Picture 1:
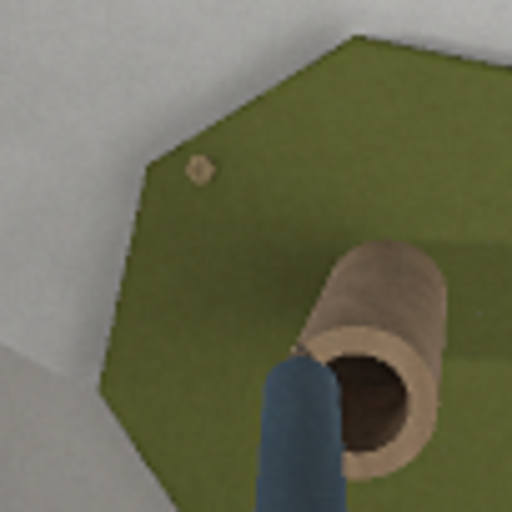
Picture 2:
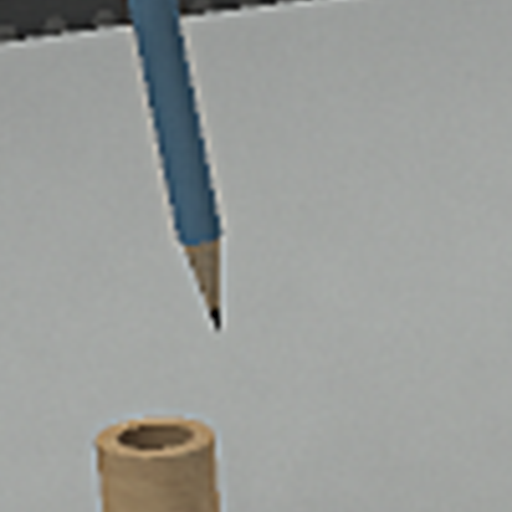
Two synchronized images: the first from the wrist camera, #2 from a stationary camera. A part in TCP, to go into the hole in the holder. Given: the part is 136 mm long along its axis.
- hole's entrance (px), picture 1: (356, 403)
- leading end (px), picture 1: (301, 346)
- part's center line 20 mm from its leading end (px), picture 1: (301, 401)
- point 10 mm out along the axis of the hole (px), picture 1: (350, 424)
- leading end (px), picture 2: (218, 329)
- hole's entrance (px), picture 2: (155, 436)
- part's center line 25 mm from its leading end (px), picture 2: (190, 189)
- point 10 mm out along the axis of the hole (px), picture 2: (150, 381)
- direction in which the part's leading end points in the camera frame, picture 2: [0.08, 0.86, 0.50]
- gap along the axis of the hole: 20.1 mm
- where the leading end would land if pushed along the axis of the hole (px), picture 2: (227, 440)
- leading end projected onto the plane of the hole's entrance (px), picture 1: (318, 311)
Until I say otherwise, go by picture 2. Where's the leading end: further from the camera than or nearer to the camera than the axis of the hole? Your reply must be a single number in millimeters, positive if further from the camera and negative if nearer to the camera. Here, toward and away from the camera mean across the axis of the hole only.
-4.1
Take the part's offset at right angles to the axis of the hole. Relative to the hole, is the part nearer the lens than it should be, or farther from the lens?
Nearer
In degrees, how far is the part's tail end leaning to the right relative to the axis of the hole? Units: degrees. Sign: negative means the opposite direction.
-7
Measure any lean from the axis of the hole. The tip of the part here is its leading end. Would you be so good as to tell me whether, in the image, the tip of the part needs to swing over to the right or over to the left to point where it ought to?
It needs to swing 7° over to the left.
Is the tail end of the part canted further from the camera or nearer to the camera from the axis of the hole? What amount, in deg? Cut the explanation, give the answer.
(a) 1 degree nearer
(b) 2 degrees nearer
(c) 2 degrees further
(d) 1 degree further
b
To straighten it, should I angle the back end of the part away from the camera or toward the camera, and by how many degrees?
Away from the camera, 2 degrees
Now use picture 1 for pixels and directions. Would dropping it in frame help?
Yes
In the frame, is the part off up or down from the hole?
up
